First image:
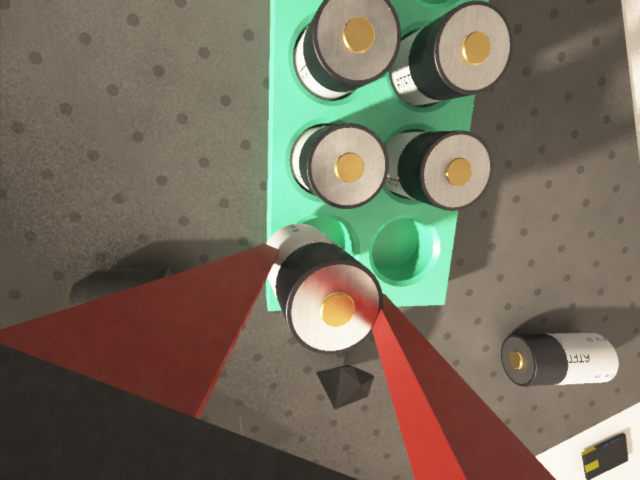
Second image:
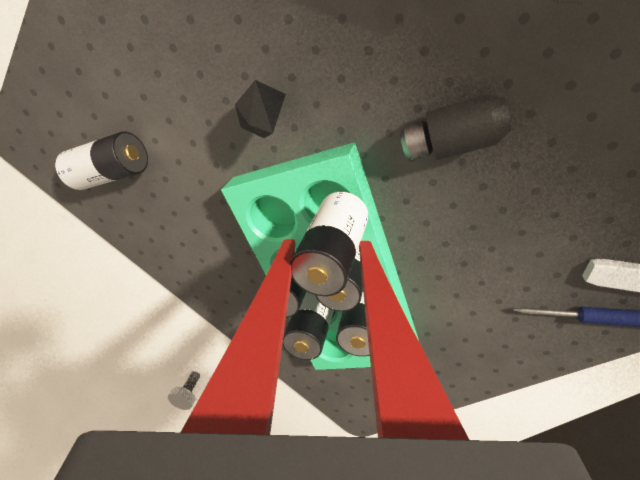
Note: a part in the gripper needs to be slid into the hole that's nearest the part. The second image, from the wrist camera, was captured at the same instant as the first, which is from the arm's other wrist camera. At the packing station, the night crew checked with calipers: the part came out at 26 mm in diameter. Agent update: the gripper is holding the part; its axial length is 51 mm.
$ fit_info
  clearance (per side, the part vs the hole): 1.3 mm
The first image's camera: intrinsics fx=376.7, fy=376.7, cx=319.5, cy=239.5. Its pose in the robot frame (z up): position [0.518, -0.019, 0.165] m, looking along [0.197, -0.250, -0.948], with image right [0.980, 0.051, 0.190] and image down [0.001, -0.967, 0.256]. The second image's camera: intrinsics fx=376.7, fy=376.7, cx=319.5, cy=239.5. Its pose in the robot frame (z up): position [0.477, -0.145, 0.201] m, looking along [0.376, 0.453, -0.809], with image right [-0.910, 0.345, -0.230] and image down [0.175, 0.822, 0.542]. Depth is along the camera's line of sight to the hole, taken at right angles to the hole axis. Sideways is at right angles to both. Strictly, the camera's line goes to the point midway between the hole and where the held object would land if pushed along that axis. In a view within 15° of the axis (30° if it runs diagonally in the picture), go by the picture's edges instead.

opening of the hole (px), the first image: (322, 251)
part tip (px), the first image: (297, 256)
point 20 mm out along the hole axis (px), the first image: (332, 267)
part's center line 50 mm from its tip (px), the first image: (336, 308)
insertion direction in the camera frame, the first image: [-0.19, -0.26, 0.95]
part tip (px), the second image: (344, 213)
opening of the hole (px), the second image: (327, 206)
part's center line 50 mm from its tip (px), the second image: (317, 274)
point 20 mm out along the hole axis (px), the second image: (319, 224)
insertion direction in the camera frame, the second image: [0.23, -0.54, 0.81]
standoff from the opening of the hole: 10.3 mm
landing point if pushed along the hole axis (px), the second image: (347, 204)
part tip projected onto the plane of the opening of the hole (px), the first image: (294, 249)
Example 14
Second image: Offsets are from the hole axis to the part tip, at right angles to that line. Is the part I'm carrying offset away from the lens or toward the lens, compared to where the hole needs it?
It's offset toward the lens.
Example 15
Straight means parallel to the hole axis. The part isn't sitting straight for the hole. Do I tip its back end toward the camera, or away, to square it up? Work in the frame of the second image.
Toward
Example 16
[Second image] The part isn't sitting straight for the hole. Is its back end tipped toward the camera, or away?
Away
